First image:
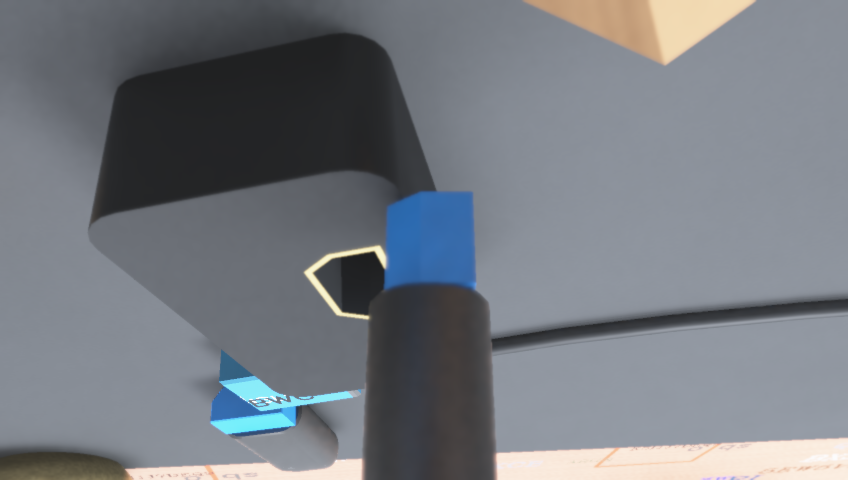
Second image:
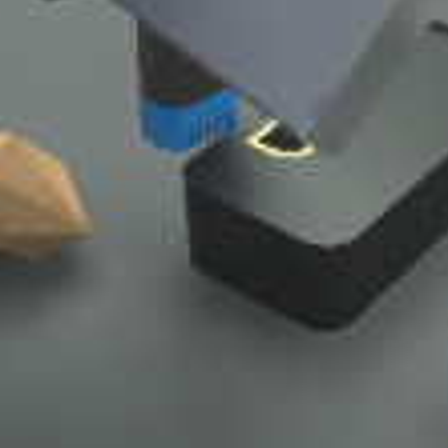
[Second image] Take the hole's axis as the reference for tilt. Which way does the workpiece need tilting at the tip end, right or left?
Right

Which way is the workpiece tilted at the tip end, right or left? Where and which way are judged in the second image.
Left

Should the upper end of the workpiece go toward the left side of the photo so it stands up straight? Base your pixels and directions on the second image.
Yes

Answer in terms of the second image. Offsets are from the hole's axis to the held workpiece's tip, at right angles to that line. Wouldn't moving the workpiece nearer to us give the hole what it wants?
No

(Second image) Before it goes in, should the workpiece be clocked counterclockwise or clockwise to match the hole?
counterclockwise

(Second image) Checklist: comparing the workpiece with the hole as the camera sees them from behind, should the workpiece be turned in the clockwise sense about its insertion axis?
No

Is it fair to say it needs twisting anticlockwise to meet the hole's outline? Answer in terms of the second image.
Yes

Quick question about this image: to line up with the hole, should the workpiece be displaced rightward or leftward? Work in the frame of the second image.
It should be displaced rightward.

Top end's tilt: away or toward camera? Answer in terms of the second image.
toward

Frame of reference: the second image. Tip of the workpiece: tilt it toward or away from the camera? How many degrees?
Toward, 3°

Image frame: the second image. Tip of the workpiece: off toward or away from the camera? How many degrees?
Away, 3°
